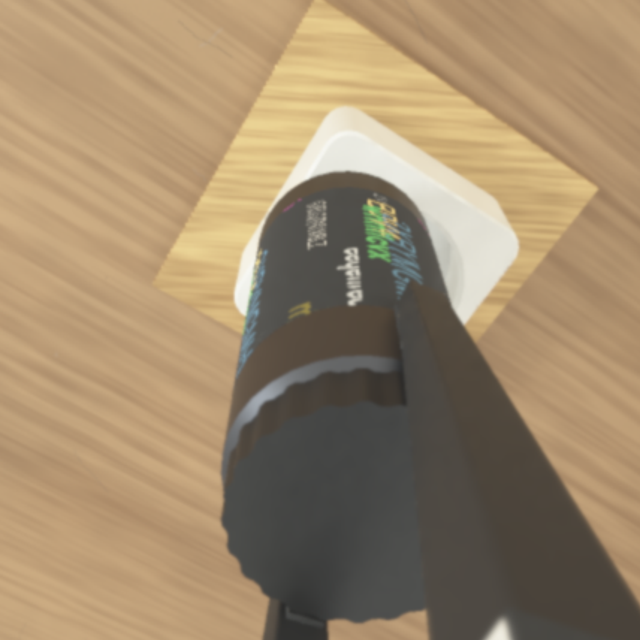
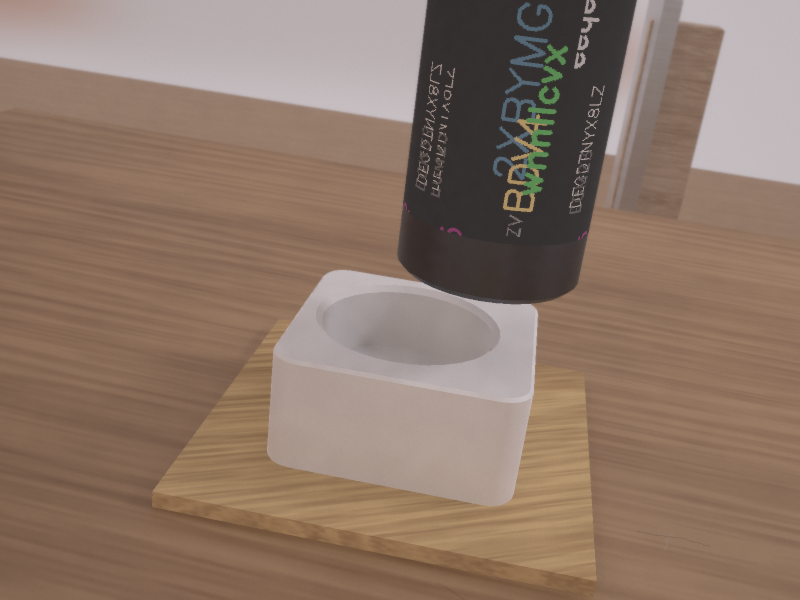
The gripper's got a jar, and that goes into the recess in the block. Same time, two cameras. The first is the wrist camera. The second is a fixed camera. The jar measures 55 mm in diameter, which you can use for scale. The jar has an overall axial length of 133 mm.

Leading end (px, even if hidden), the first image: (344, 254)

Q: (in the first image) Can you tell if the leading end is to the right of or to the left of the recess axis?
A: Left

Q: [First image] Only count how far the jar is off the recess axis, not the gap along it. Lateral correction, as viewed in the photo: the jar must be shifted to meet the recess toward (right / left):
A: Right
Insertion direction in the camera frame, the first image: [-0.02, -0.50, 0.86]

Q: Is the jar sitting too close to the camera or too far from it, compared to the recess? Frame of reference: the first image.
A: Too close

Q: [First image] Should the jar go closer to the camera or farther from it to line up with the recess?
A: Farther

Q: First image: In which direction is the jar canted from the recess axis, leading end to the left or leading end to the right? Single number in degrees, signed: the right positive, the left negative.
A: 0
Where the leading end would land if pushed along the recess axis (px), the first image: (342, 225)
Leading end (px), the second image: (486, 269)
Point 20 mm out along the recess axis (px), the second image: (415, 264)
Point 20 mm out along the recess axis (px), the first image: (382, 307)
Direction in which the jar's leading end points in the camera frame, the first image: [-0.02, -0.51, 0.86]
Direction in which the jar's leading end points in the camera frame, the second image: [-0.11, 0.91, 0.39]
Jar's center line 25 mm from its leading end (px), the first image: (346, 286)
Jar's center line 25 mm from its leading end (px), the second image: (499, 190)
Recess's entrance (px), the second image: (408, 321)
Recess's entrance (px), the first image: (379, 284)

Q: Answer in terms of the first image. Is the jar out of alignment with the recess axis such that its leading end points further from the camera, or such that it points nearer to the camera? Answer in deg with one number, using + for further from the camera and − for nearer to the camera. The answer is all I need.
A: 0
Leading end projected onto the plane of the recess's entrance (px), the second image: (473, 348)

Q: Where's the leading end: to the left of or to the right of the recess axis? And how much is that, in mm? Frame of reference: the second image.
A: Right, 22.0 mm
